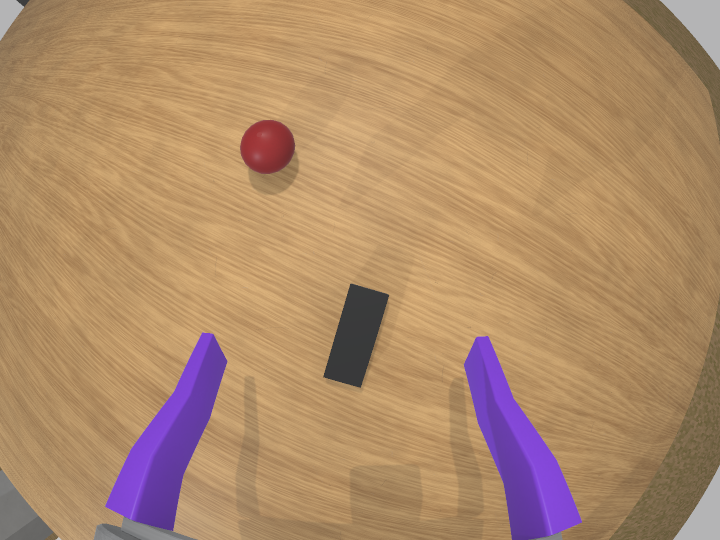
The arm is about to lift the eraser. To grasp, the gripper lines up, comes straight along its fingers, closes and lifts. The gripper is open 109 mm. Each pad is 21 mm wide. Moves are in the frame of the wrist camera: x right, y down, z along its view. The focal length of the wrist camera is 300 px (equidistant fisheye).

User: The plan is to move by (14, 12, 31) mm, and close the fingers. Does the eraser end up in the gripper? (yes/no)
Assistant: yes

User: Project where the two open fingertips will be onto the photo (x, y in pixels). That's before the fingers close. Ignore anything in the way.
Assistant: (271, 357) and (472, 357)

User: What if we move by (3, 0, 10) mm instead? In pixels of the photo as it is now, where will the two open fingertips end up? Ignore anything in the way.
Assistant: (235, 343) and (467, 345)

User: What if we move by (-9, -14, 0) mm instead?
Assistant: (201, 316) and (451, 320)
